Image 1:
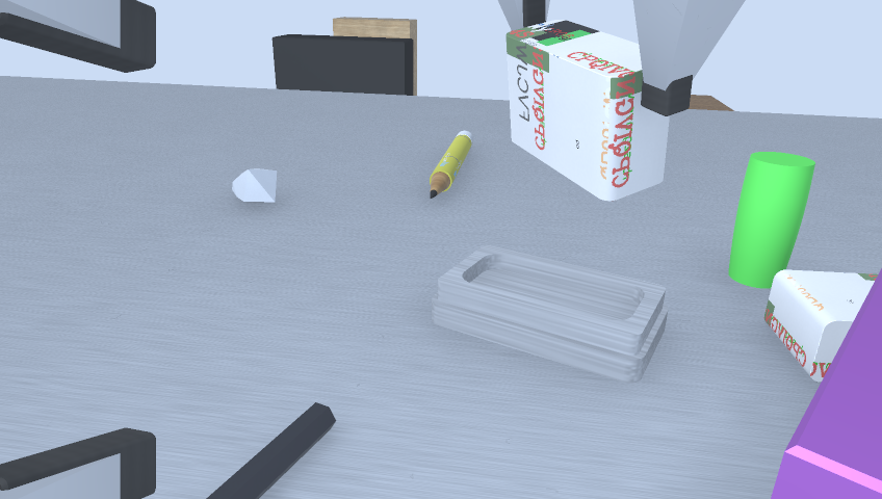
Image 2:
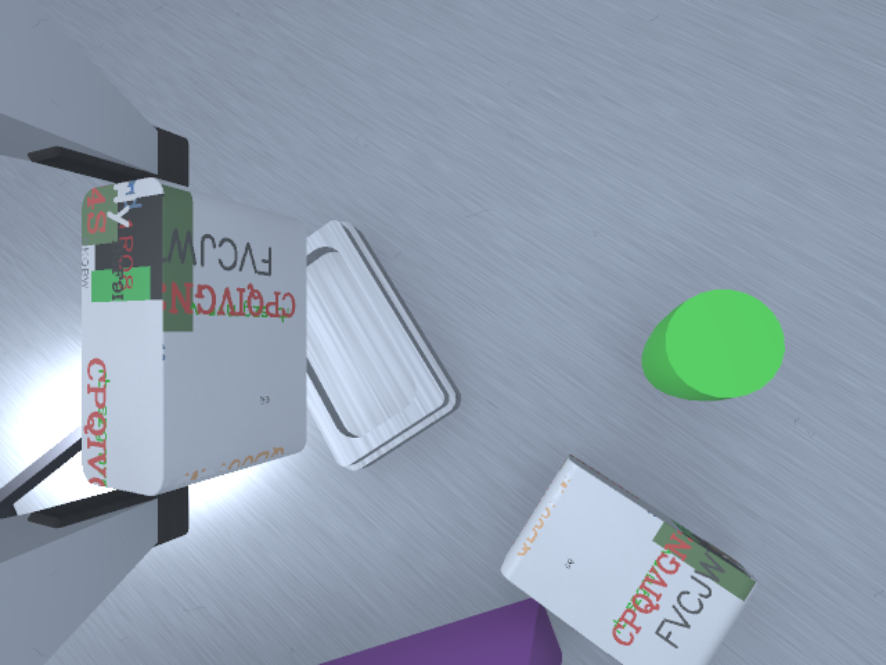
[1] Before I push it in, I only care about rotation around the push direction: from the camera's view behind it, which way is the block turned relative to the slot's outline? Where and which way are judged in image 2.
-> Clockwise

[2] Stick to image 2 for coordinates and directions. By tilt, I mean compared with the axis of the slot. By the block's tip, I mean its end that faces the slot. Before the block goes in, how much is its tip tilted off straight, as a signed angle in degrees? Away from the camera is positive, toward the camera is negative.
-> -10°

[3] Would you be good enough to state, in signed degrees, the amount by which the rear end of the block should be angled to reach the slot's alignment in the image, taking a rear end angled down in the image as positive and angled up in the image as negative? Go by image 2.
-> -10°

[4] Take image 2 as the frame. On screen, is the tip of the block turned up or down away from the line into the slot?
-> up

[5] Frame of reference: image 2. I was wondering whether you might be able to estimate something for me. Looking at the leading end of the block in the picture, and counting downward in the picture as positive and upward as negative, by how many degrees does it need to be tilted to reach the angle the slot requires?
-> +10°

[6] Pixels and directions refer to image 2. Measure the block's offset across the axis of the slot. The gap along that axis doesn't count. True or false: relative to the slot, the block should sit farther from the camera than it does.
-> True

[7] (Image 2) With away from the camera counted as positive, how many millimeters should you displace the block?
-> 4.4 mm

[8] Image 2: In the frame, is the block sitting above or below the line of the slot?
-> Below

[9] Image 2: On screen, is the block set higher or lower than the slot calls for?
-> lower
